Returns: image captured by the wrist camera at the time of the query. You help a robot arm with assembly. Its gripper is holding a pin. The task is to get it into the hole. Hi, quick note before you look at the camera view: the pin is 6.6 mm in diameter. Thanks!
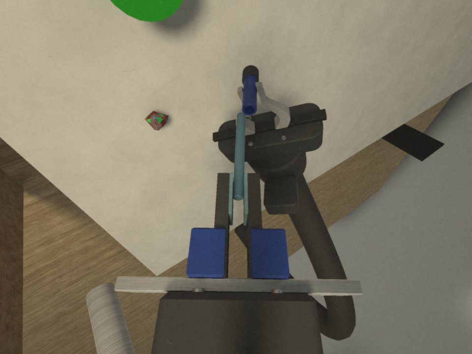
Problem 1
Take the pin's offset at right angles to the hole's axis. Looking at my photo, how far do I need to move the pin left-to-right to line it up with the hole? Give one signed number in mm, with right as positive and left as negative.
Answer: +5.9 mm

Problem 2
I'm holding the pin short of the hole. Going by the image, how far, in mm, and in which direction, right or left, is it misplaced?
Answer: 5.9 mm, left

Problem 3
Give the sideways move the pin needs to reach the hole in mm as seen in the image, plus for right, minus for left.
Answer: +5.9 mm

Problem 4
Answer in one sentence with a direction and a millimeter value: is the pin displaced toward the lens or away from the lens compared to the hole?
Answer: It is displaced 4.7 mm away from the lens.

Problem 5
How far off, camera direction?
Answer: 4.7 mm too far from the camera.

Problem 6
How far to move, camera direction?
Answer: 4.7 mm toward the camera.
